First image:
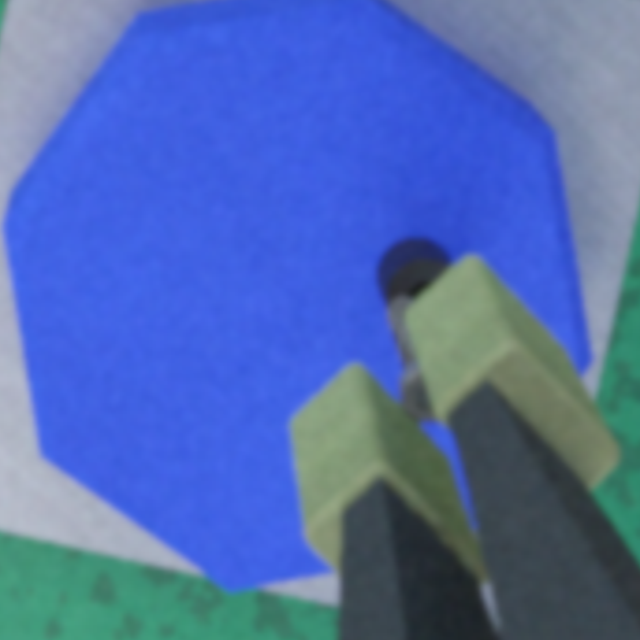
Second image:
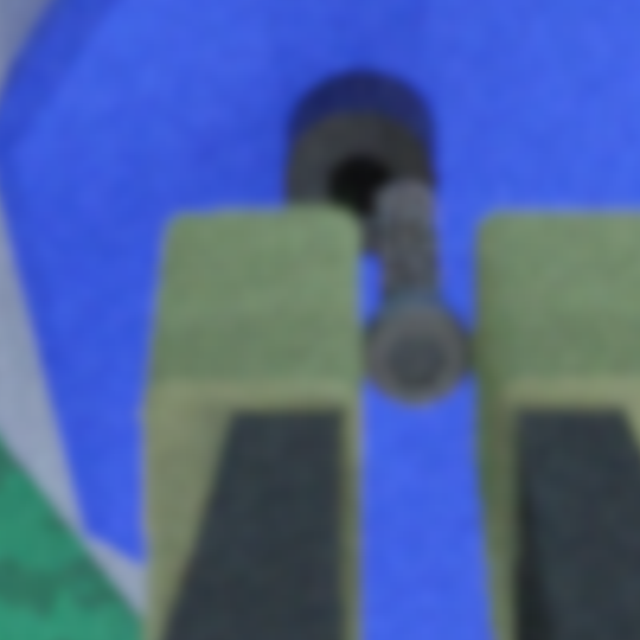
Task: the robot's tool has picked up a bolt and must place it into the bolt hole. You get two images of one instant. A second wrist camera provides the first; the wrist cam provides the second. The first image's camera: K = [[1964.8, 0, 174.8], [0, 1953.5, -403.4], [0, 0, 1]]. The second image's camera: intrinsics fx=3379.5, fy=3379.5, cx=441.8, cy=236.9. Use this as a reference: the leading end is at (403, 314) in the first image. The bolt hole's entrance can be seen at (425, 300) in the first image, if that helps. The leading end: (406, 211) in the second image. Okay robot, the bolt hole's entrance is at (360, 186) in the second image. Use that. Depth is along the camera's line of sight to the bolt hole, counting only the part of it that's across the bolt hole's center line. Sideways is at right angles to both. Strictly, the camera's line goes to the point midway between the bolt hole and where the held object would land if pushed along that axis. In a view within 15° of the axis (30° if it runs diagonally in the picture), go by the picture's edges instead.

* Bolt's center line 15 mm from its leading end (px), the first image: (425, 382)
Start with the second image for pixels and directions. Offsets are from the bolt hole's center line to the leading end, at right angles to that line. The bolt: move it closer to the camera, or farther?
Closer
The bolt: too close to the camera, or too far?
Too far
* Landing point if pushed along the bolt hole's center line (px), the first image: (401, 309)
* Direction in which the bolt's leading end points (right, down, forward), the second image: [-0.03, -0.35, 0.94]
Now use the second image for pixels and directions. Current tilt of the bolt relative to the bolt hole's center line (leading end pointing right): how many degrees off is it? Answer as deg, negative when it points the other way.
-1
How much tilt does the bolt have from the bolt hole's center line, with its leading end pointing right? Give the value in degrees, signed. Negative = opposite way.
-1
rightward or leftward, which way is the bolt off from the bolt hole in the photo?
rightward
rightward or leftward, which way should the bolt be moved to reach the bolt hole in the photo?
leftward
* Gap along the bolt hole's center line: 1.1 mm
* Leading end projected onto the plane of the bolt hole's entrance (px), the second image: (406, 203)
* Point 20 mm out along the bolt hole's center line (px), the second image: (353, 352)
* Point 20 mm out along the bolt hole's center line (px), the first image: (461, 386)
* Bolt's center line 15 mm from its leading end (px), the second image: (414, 333)
